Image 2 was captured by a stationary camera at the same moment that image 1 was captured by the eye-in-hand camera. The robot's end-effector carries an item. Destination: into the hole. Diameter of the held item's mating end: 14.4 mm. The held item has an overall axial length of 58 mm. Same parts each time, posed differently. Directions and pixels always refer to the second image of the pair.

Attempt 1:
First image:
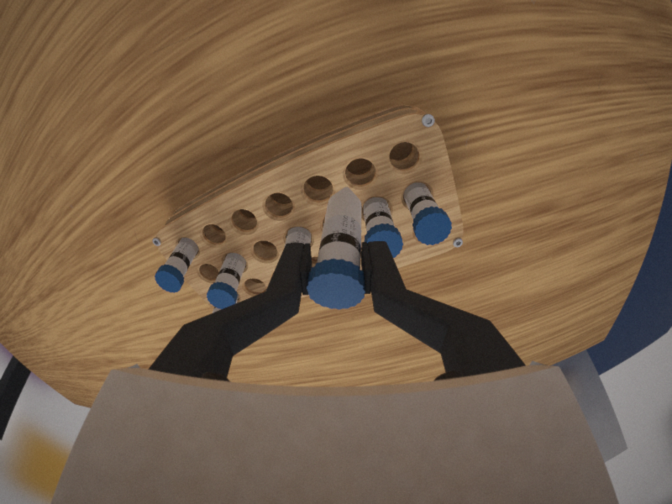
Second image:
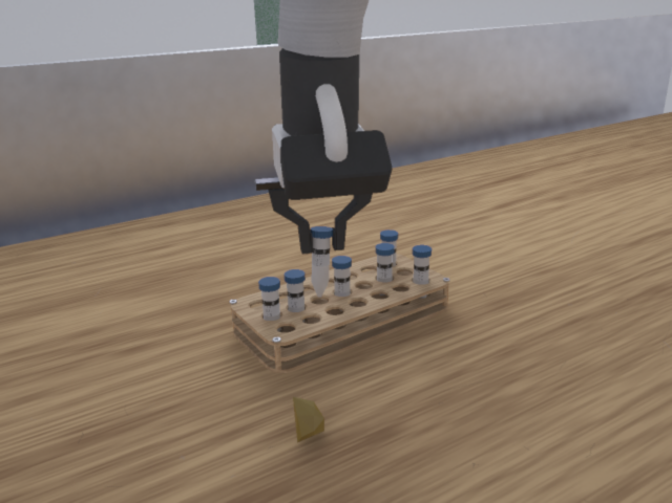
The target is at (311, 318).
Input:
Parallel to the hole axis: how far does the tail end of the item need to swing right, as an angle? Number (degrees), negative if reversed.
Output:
-4
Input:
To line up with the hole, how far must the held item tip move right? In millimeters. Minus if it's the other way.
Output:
-8
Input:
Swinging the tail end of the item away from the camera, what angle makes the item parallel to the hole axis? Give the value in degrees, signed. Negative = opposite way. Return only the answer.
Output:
-7
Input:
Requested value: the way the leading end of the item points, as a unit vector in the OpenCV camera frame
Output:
[-0.04, 0.96, 0.29]

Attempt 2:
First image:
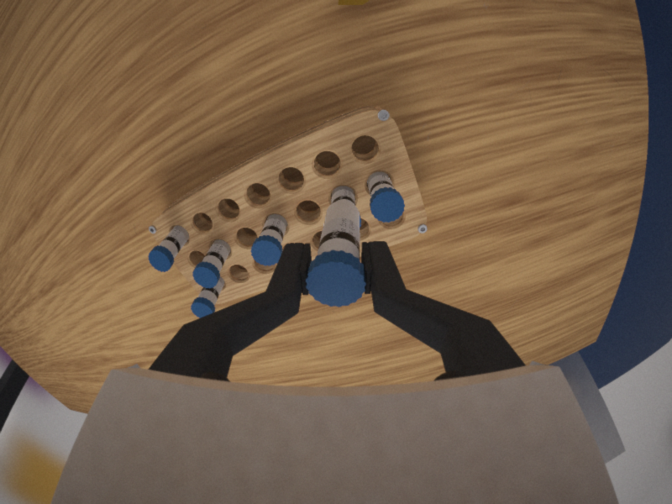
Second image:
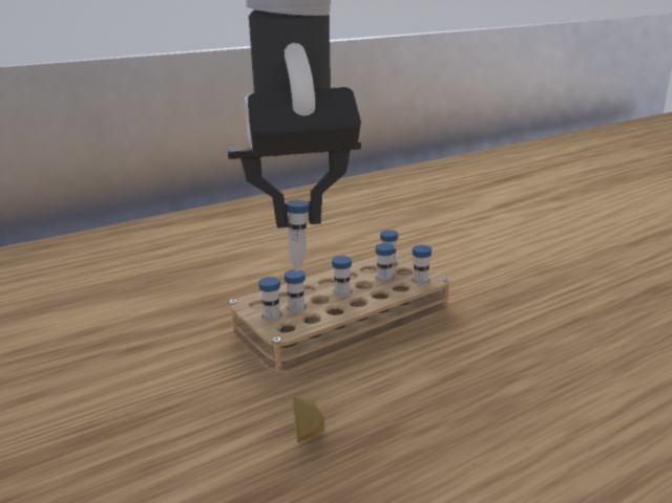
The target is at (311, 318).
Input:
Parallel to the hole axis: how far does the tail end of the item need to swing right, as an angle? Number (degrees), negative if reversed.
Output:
-4
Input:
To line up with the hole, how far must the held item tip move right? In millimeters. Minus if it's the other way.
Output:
10
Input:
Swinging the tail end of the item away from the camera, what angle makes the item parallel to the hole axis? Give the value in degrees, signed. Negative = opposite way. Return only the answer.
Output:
0
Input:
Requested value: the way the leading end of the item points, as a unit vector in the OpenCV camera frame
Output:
[-0.04, 0.92, 0.38]

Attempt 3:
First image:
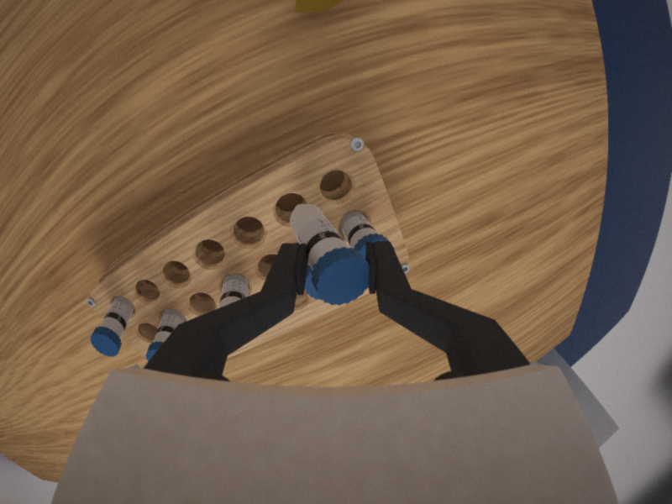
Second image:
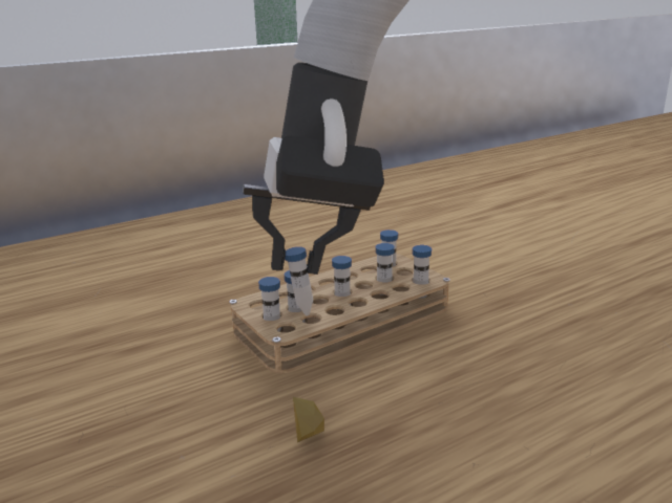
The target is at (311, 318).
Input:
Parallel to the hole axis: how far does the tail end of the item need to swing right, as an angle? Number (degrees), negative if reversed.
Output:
8
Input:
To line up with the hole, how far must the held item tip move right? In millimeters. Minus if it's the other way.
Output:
3
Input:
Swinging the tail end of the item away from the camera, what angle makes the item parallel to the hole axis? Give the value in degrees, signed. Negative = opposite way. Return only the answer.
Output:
-2
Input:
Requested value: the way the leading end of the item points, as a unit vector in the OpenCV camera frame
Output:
[0.16, 0.92, 0.37]

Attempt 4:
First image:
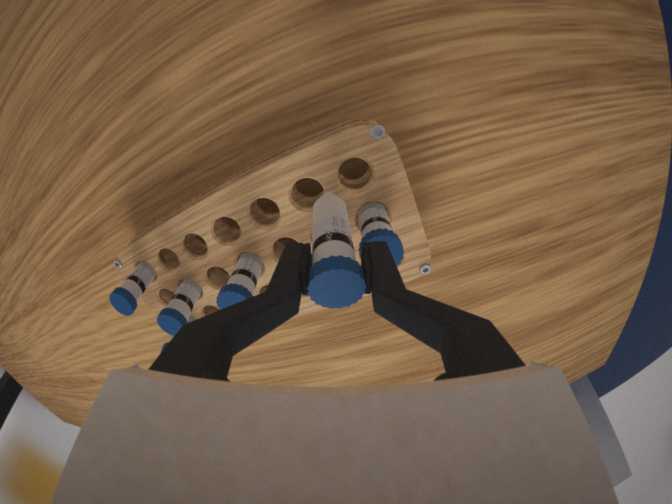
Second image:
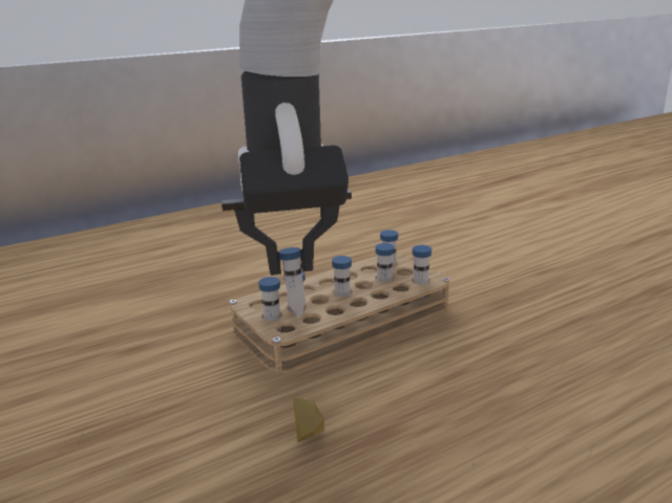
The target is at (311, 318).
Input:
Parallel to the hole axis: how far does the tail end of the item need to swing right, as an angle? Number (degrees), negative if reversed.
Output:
5
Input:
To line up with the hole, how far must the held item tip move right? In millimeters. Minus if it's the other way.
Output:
10
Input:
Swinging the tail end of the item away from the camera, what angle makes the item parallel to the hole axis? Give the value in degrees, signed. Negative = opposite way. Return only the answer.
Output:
-7
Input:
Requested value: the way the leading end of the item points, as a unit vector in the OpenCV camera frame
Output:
[0.12, 0.95, 0.28]
